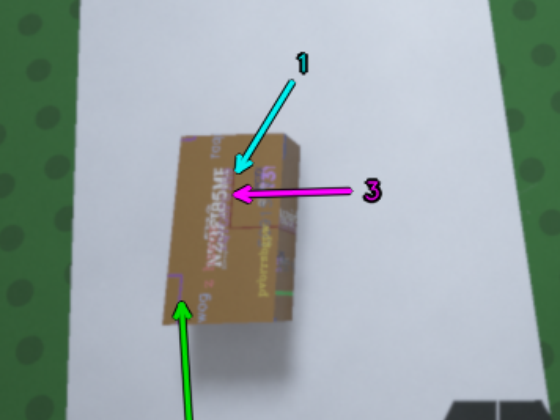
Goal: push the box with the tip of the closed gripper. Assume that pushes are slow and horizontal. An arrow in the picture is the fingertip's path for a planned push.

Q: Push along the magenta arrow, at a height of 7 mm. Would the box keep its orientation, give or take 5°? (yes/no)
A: no
